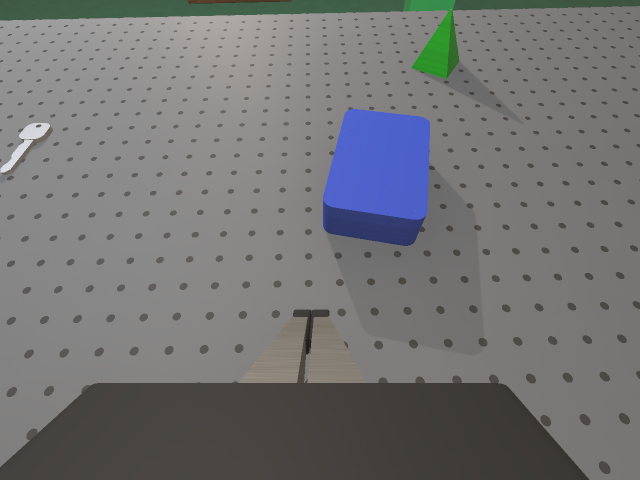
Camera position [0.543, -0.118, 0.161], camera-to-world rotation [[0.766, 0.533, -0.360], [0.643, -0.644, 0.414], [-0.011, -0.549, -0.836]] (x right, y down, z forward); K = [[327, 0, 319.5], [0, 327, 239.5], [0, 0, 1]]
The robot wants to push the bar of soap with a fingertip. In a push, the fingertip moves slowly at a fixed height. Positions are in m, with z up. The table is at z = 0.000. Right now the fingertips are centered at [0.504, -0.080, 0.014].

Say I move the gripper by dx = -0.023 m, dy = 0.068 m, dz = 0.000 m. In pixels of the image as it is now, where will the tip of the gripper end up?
[359, 204]

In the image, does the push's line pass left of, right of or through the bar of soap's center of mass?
Through it

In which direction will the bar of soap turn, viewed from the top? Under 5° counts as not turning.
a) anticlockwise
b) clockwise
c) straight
c

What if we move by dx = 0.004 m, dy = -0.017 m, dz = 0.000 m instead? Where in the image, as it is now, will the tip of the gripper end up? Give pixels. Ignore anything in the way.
[294, 350]

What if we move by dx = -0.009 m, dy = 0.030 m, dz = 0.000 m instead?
[336, 262]

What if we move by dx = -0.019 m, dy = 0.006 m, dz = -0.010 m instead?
[291, 291]
